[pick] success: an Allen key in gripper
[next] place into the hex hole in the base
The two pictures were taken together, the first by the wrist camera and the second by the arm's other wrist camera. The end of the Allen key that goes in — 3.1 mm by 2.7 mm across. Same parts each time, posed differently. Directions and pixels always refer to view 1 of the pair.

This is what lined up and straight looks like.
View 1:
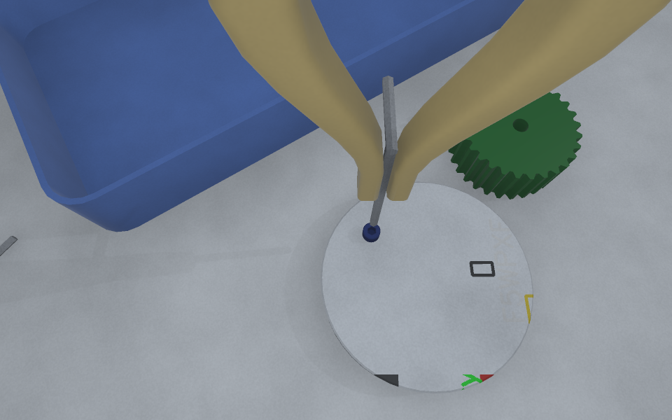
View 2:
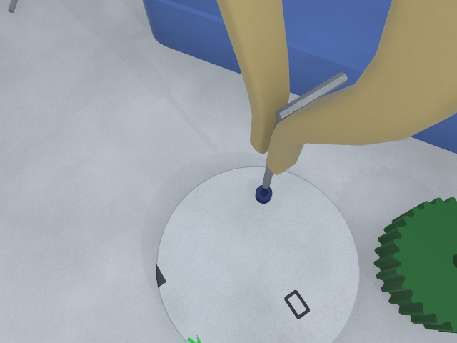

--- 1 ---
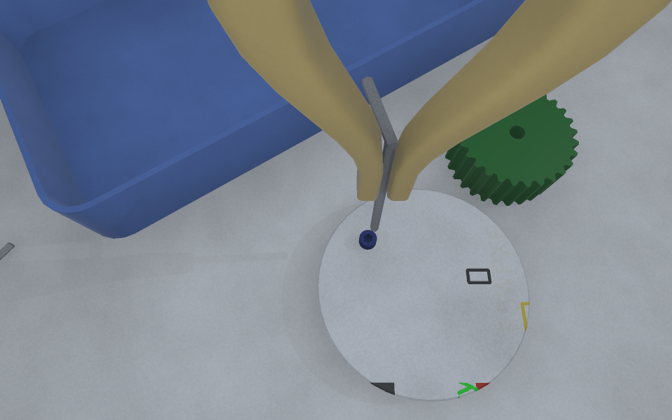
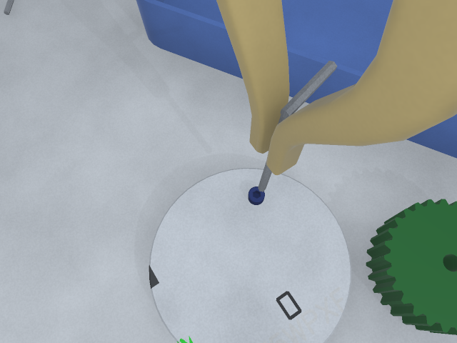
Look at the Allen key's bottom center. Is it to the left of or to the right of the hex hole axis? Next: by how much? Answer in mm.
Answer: 1.4 mm right
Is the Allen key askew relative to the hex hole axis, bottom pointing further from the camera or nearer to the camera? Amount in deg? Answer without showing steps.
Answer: 4° nearer

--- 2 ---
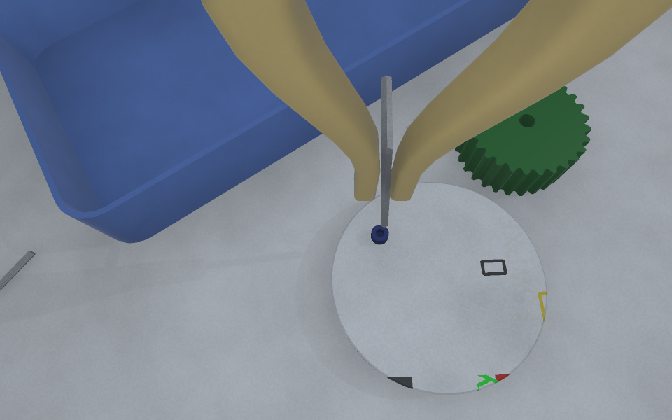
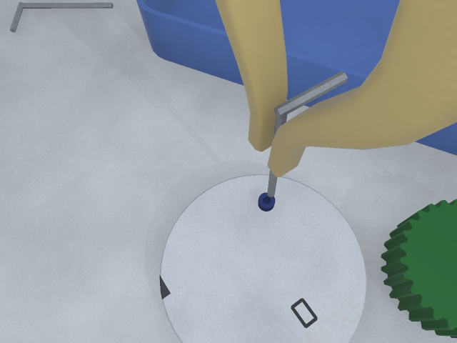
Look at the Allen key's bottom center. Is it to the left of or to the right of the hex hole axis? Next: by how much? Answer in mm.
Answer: 1.0 mm right

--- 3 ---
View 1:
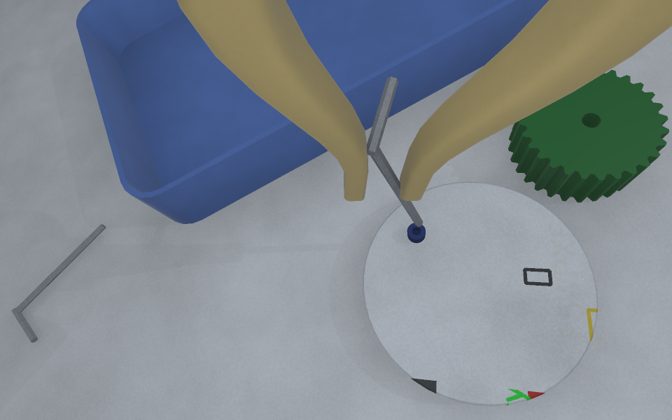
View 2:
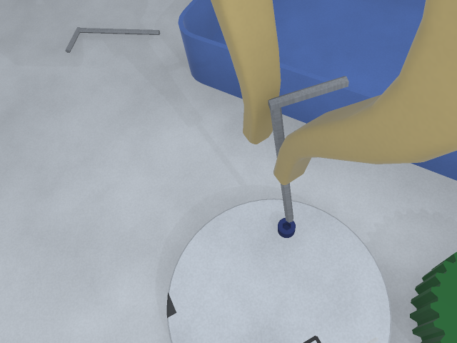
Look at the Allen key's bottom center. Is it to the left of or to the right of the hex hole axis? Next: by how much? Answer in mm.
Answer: 1.0 mm right
